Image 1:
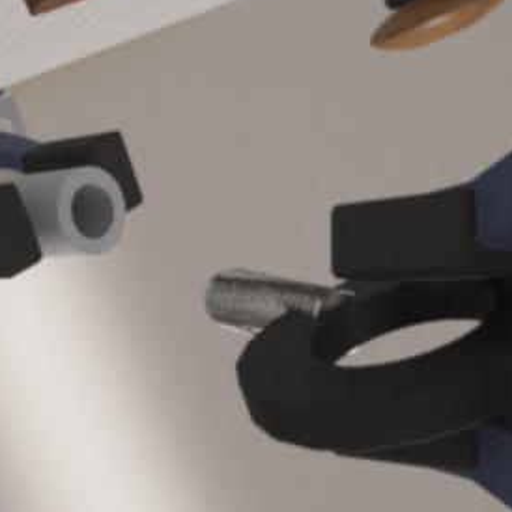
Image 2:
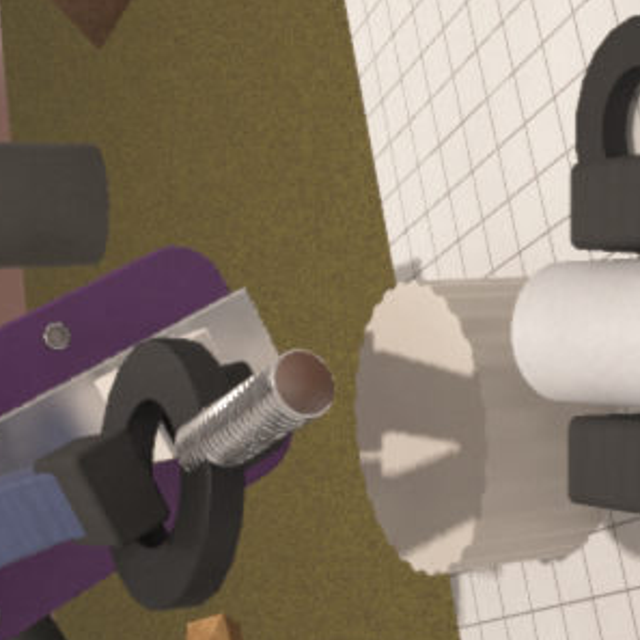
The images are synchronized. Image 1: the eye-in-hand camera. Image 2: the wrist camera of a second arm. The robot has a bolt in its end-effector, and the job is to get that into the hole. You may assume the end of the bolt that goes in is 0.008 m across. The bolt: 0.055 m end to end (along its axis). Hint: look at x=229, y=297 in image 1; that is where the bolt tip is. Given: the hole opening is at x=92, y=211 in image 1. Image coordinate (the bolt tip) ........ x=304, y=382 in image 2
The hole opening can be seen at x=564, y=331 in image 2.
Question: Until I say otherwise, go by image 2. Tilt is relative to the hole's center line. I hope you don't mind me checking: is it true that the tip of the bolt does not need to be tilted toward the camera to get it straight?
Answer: Yes
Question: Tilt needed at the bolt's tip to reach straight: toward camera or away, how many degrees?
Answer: Away, 3°
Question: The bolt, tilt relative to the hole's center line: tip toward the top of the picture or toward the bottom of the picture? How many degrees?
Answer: up, 21 degrees
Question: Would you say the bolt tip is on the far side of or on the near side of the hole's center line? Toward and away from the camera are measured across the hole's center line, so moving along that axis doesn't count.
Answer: near side
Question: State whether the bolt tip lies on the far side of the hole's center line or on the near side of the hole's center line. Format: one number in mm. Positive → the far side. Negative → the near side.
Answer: -11.4
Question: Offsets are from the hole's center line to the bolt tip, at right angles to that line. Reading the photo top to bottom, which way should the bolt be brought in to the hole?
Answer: Toward the top
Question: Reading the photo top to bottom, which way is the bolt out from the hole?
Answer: Toward the bottom
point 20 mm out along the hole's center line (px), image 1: x=189, y=202
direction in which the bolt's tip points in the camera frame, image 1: [-0.45, -0.12, 0.88]
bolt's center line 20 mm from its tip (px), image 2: x=224, y=434
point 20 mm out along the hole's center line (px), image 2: x=434, y=328
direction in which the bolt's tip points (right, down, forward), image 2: [0.54, -0.37, -0.76]
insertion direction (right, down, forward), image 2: [0.60, -0.01, -0.80]
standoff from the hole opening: 27.6 mm
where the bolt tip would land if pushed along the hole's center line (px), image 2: x=468, y=397
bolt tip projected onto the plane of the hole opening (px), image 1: x=91, y=298
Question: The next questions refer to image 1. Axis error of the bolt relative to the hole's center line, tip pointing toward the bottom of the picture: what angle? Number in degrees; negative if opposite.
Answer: -6
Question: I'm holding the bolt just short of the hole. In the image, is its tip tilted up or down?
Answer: Up
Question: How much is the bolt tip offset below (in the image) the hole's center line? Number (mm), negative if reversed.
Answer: 13.1
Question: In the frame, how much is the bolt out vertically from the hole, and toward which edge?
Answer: 13.1 mm, toward the bottom edge
